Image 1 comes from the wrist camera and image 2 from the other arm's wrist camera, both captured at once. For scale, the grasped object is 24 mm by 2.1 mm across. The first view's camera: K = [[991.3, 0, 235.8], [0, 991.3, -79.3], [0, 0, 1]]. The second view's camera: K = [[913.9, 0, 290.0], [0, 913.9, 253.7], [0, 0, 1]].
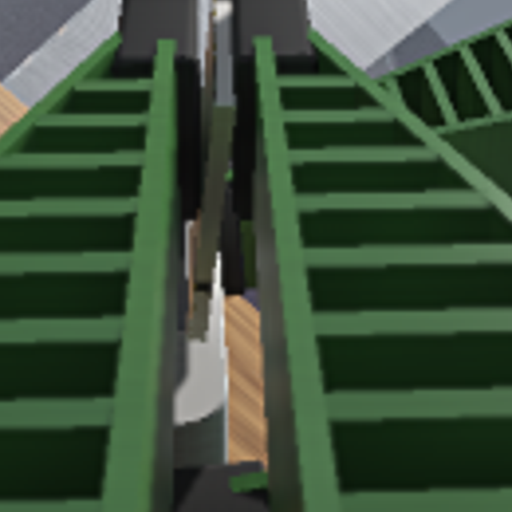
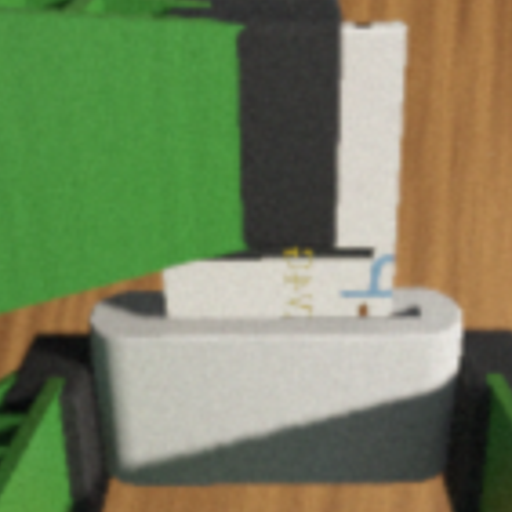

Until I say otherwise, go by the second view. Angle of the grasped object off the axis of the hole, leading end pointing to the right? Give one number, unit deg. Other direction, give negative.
1
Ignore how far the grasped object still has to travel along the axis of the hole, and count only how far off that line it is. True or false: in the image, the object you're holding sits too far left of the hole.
True
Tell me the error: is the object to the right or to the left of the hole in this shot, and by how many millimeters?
To the left, 3.3 millimeters
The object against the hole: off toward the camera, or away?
toward the camera
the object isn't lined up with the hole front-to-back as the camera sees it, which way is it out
forward, toward the camera
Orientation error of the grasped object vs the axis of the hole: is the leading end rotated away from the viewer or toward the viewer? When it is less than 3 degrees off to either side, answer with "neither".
Away
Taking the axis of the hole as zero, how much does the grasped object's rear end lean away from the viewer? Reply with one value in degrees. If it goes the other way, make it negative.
-6
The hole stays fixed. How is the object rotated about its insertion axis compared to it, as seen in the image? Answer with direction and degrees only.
clockwise 2 degrees
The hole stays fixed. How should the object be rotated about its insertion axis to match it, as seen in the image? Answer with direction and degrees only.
counterclockwise 2 degrees
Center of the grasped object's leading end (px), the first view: (197, 261)
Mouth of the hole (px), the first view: (175, 252)
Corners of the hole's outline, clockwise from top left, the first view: (163, 187), (185, 186), (189, 330), (163, 331)
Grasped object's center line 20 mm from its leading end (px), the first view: (212, 128)
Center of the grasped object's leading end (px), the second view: (279, 312)
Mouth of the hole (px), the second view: (309, 311)
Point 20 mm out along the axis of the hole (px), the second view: (312, 143)
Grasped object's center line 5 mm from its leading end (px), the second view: (278, 274)
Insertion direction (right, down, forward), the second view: [0.00, 0.89, 0.46]
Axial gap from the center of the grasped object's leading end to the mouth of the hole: 0.0015 m
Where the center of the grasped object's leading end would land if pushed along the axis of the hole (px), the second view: (279, 324)
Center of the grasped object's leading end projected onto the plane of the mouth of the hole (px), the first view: (198, 271)
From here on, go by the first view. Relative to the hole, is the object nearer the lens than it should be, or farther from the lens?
Nearer
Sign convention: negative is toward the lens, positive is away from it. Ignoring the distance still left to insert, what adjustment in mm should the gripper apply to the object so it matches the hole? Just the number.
3.4
